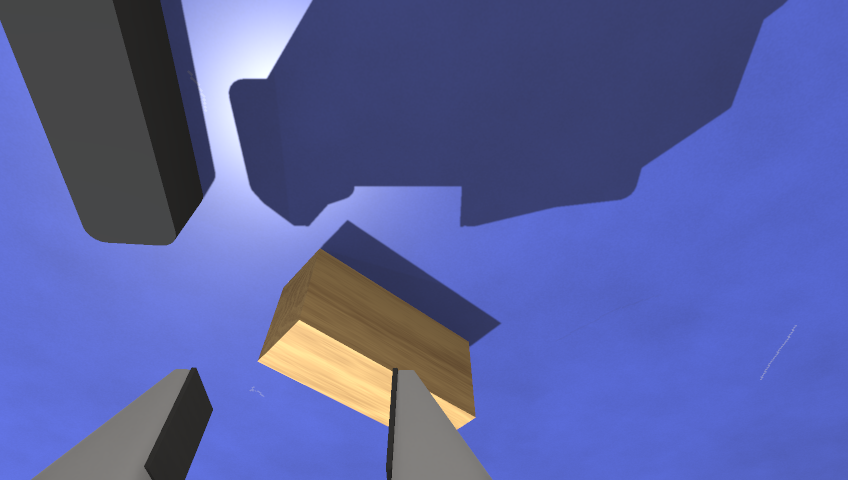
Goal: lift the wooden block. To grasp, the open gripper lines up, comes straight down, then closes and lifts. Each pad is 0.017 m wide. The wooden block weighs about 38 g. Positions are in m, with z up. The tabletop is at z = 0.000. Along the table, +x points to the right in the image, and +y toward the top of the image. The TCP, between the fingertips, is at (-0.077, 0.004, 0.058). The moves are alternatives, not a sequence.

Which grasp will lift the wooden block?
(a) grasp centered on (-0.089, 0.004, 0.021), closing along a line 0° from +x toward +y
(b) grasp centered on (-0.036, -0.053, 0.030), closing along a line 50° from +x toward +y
(b)
